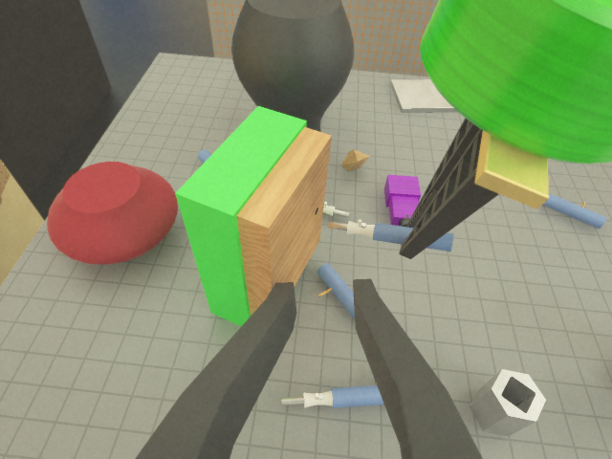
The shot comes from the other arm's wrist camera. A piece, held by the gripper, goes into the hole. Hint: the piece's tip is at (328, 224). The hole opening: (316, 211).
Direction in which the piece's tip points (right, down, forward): [-0.95, -0.15, 0.27]
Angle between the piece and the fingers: 71°
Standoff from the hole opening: 8.1 mm
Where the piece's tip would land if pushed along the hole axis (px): (315, 219)
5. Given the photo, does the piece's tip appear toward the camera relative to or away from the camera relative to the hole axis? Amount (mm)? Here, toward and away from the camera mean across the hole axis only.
Can't tell exactly from this view: somewhere between 1.0 mm away and 12.0 mm away. I'd look again from closer, or from another side.
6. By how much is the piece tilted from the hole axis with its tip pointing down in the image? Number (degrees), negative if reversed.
12
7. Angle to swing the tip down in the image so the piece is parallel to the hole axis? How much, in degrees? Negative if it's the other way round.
-12
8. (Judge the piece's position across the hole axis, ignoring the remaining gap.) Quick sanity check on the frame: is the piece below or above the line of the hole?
Below
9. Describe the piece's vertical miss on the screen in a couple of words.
Too far down
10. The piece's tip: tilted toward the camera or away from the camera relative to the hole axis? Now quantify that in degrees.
2° away
